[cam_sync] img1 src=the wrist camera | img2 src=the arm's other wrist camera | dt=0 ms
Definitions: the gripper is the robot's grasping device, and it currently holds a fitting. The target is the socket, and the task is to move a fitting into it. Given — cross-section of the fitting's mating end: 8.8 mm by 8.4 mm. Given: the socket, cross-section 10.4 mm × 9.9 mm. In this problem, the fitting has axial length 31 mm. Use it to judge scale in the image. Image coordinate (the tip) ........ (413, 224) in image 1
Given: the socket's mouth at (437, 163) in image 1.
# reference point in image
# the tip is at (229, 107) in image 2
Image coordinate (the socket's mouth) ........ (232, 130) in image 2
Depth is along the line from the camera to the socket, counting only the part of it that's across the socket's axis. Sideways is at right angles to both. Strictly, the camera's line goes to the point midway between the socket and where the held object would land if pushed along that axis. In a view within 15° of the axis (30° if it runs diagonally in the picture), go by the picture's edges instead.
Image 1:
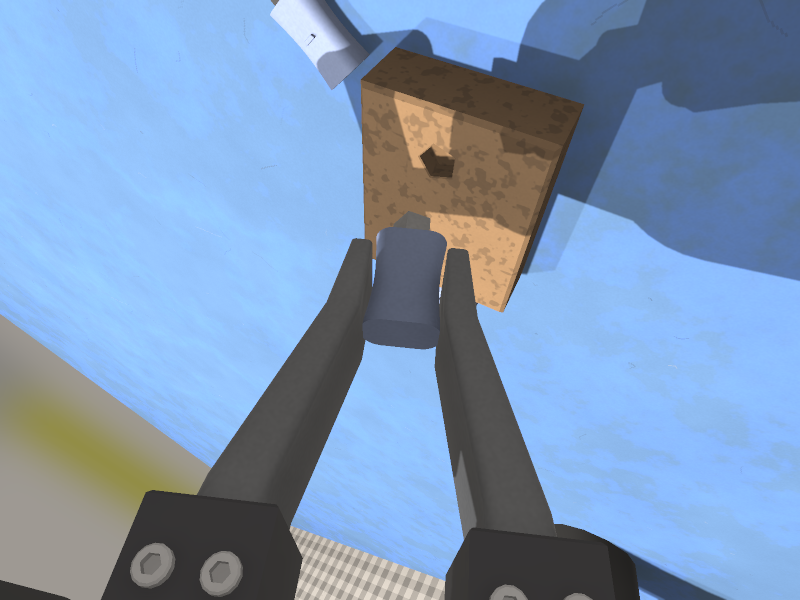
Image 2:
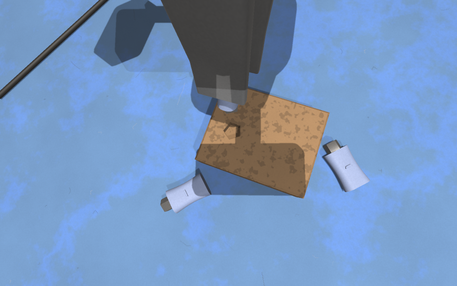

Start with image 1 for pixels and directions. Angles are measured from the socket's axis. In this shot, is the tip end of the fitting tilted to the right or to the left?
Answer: It's tilted to the left.
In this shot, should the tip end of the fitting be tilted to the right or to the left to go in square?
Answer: It should be tilted to the right.
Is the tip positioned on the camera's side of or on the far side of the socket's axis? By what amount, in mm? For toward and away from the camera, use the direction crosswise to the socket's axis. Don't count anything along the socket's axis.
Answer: Camera's side, 3.2 mm
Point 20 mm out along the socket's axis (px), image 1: (403, 209)
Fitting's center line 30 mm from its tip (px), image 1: (401, 331)
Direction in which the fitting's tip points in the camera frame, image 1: [0.09, -0.80, 0.60]
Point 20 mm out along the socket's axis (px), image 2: (229, 120)
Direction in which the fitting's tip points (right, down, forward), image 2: [-0.04, 0.51, 0.86]
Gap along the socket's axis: 24.7 mm
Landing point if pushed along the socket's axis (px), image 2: (233, 122)
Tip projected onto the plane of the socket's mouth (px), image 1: (455, 165)
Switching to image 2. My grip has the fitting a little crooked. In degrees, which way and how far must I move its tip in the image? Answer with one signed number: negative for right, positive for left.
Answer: -11°
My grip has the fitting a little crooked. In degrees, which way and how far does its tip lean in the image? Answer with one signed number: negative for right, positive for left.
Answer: 11°
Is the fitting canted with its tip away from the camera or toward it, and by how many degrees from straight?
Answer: Tip toward the camera, 19°
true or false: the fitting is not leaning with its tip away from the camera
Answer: true
